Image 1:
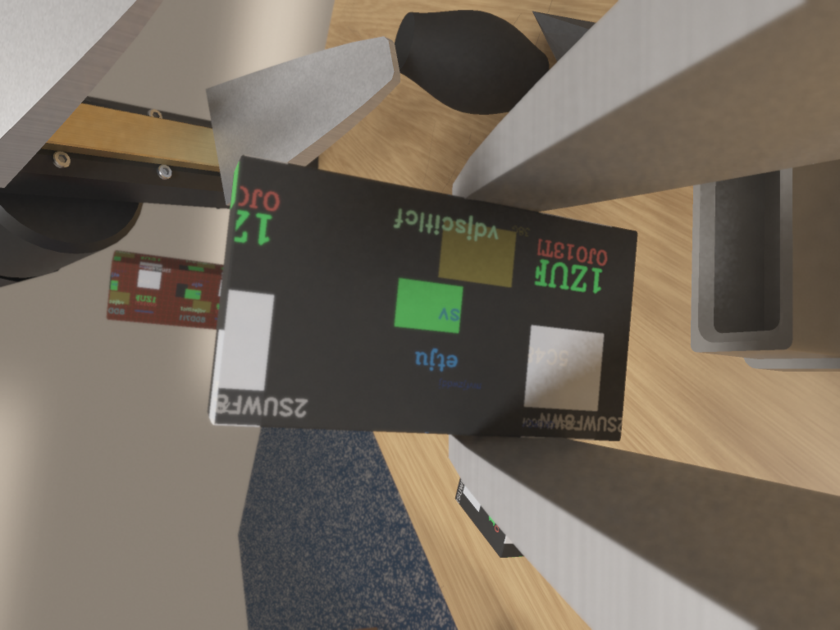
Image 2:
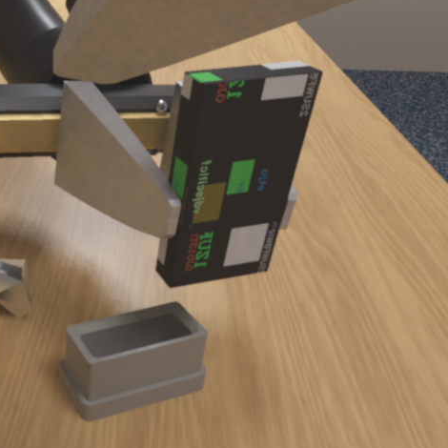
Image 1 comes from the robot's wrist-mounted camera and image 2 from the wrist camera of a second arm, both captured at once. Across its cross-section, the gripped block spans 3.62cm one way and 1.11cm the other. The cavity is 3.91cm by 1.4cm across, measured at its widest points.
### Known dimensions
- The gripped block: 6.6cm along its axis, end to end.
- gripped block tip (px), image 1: (609, 334)
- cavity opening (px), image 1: (738, 227)
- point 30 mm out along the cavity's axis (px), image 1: (613, 198)
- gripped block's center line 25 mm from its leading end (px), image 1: (485, 320)
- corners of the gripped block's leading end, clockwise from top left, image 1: (598, 238), (639, 230), (621, 442), (581, 431)
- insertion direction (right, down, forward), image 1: [0.91, 0.11, 0.40]
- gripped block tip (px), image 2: (211, 271)
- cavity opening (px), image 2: (136, 330)
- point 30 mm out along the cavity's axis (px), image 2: (144, 258)
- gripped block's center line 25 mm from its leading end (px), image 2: (225, 205)
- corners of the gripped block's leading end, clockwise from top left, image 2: (154, 270), (249, 254), (268, 271), (169, 289)
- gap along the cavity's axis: 24.1 mm
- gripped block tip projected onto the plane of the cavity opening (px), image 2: (200, 327)
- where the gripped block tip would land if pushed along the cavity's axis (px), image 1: (707, 346)

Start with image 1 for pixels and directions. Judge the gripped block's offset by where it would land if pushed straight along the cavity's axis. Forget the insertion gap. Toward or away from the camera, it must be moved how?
Toward the camera

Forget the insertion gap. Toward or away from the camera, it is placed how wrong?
Too far away from the camera

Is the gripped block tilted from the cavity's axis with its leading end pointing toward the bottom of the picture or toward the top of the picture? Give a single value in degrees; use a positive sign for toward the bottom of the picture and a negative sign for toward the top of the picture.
0

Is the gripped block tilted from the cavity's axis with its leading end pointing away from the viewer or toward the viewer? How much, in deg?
2° toward

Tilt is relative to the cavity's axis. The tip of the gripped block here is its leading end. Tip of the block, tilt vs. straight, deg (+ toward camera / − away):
2°

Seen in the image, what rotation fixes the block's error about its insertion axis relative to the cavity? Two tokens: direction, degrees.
anticlockwise 4

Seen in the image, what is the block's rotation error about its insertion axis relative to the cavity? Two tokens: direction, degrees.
clockwise 4
